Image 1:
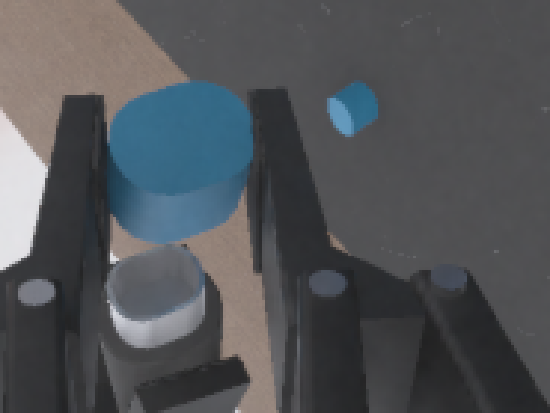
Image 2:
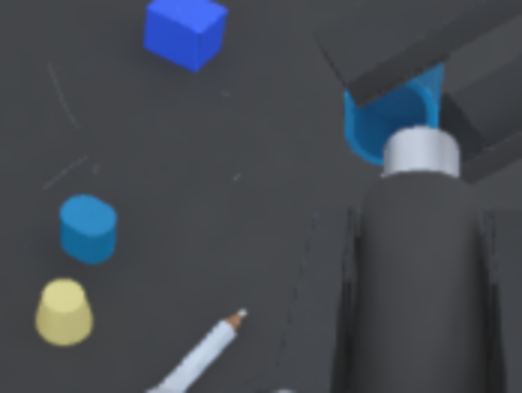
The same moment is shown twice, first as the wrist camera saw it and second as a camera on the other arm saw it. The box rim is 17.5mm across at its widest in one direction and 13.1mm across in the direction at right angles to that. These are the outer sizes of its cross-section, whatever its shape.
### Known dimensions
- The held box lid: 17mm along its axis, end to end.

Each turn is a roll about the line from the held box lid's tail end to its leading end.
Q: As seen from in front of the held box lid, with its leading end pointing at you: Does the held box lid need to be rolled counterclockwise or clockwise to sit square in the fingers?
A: counterclockwise
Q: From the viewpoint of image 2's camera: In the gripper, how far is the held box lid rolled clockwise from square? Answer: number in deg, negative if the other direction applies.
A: +21
